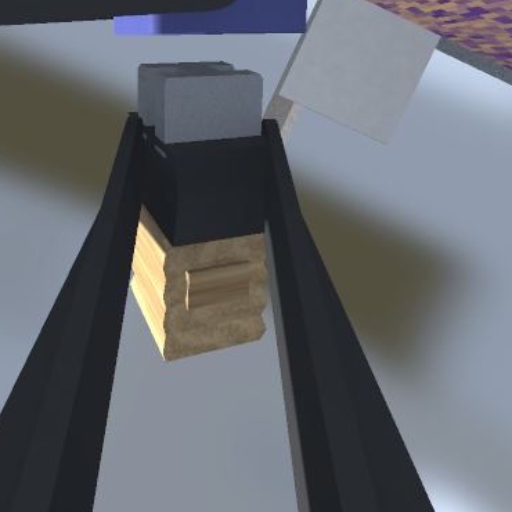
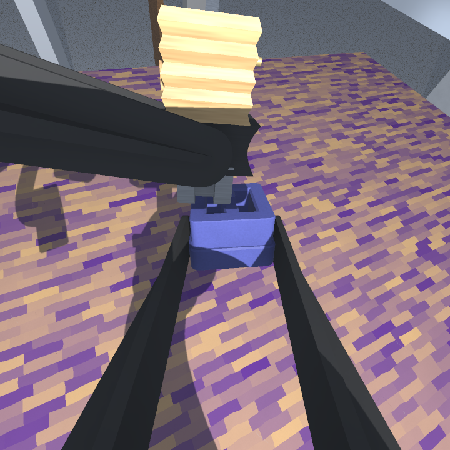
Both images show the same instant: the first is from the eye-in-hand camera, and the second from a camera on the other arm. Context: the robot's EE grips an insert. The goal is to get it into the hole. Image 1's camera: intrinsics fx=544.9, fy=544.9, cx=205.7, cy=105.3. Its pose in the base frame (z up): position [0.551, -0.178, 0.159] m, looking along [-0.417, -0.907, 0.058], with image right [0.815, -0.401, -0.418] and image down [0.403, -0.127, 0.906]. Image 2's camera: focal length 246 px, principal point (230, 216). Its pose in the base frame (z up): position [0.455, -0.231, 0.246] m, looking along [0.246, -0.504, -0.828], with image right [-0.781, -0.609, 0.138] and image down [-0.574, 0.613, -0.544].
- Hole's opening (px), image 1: (203, 34)
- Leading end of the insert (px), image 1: (197, 68)
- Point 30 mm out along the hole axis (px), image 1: (205, 155)
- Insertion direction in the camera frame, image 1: [-0.01, -0.99, -0.14]
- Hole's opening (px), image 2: (229, 199)
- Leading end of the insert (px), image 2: (204, 192)
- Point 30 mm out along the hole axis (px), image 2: (229, 136)
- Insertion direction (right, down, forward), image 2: [0.00, 0.85, 0.53]
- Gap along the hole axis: 7.4 mm
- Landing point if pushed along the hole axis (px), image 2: (205, 207)
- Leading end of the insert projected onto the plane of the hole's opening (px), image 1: (196, 34)

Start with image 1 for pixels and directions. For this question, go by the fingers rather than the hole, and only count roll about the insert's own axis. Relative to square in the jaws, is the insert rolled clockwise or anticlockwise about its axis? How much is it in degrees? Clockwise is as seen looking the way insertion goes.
21° clockwise

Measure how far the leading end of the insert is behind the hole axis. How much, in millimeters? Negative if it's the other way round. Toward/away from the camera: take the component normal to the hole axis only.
-13.3

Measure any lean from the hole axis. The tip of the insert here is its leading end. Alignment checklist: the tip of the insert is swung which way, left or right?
right

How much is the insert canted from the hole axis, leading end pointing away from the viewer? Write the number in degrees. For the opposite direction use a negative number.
-5

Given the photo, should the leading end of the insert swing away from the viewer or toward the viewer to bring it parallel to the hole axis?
Away
